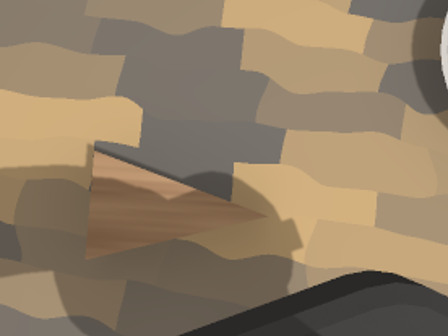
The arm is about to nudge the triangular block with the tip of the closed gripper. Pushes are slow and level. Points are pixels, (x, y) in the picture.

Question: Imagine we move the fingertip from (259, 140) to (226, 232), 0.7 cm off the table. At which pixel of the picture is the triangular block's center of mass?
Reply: (152, 208)

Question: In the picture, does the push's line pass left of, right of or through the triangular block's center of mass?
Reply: Right of it

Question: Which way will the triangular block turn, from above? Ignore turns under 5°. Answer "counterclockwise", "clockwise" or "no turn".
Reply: clockwise
